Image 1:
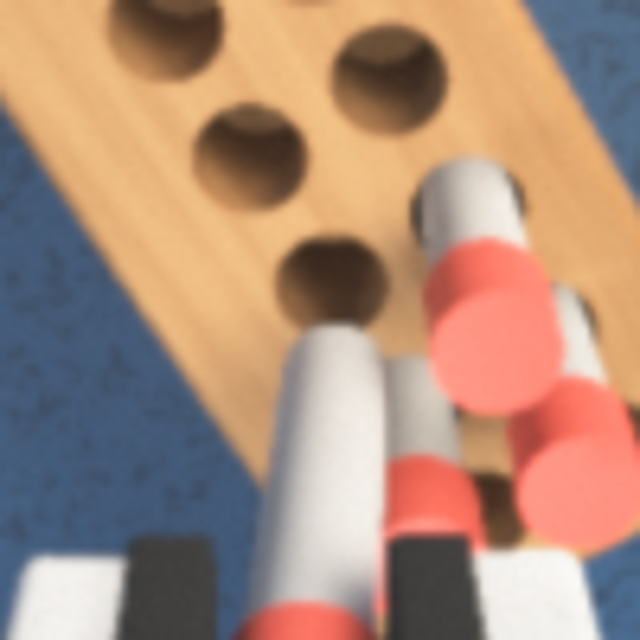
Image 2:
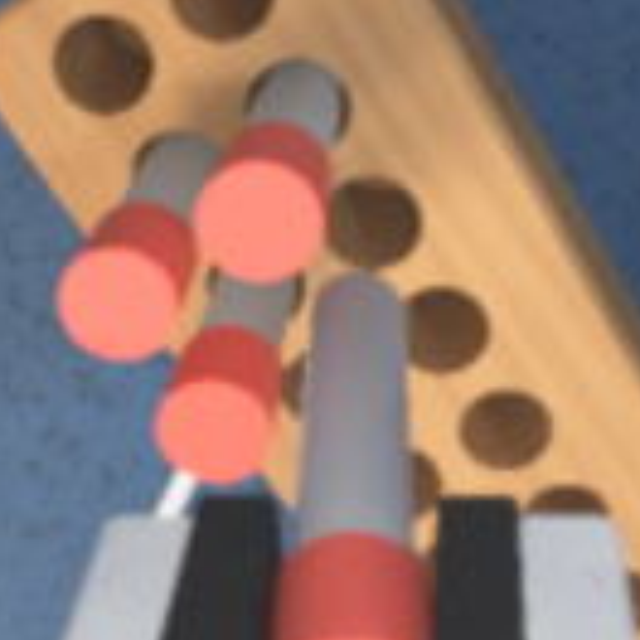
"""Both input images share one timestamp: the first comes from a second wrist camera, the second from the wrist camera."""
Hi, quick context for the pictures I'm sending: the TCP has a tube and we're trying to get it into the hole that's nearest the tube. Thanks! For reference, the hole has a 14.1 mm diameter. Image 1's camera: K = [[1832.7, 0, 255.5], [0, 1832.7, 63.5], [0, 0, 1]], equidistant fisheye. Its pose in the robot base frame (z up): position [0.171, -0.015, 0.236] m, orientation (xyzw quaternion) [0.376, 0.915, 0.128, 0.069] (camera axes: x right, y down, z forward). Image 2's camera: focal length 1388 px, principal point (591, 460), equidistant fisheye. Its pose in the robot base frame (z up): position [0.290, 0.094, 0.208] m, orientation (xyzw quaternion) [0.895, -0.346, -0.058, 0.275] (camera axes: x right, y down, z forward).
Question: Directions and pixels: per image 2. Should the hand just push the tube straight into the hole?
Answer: Not yet. Swing the tube's tail end 3° left, pivoting on its tip. Move the tube 1 mm to the near side. Then push it straight in.
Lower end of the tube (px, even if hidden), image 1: (335, 368)
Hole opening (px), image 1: (331, 286)
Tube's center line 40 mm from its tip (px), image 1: (316, 565)
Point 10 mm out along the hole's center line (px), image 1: (331, 320)
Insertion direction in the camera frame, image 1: [0.03, -0.29, 0.96]
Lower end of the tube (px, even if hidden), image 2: (358, 309)
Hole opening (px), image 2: (371, 223)
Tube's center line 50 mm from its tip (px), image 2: (353, 554)
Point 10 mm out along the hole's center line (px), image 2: (367, 253)
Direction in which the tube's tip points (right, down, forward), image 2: [-0.13, -0.53, 0.84]
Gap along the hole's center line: 25 mm
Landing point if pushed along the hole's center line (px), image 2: (369, 230)
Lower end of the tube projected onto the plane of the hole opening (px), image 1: (333, 278)
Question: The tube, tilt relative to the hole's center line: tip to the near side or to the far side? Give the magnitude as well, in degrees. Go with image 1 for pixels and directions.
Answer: 0°
